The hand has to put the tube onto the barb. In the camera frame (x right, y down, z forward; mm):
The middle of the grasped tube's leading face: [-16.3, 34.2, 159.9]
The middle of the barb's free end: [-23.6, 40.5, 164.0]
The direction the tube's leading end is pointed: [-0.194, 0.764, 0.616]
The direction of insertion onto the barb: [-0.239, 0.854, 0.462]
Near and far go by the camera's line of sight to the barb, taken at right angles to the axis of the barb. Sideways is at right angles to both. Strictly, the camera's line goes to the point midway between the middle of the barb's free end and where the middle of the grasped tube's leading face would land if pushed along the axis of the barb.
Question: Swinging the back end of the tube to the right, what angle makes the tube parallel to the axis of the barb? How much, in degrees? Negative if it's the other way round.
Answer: 2
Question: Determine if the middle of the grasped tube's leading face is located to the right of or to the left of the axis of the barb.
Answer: right
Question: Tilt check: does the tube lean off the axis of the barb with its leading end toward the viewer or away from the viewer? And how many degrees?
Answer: away, 10°
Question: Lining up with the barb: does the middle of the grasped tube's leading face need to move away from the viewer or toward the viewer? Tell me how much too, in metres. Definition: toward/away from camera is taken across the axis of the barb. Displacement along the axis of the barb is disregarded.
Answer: 0.000 m
